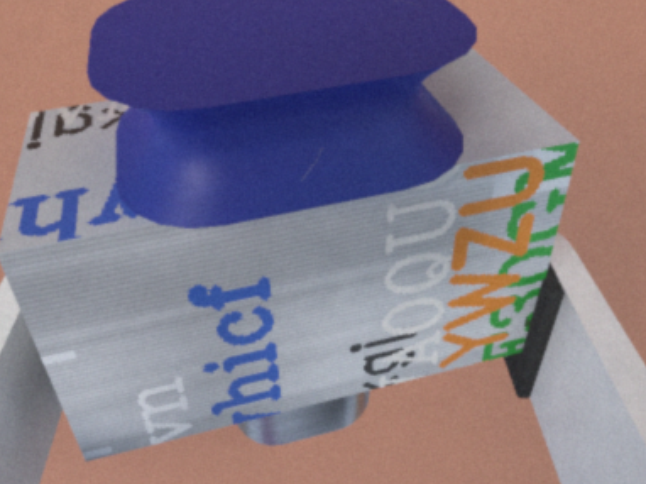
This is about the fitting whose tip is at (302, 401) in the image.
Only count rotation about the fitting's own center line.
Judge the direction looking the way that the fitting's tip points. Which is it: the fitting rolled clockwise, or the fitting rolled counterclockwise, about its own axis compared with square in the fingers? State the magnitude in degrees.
Counterclockwise, 13 deg

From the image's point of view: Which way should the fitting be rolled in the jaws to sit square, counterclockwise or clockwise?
Clockwise

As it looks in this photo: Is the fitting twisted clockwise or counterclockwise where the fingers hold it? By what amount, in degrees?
Counterclockwise, 13 deg
